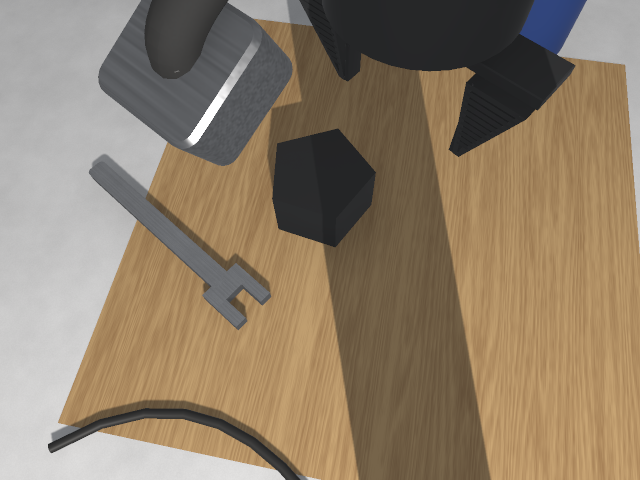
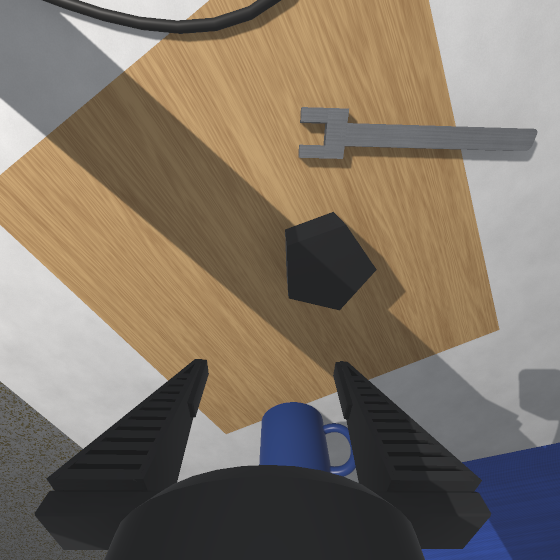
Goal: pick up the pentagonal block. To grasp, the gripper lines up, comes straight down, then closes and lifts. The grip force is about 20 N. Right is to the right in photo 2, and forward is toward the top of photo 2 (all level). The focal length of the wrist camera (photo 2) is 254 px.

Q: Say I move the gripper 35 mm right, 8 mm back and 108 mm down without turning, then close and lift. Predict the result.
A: It's held firmly, and lifts cleanly.

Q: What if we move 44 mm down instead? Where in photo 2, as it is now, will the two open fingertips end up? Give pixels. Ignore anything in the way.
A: (223, 317) and (321, 319)

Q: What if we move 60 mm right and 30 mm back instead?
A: (318, 403) and (430, 405)
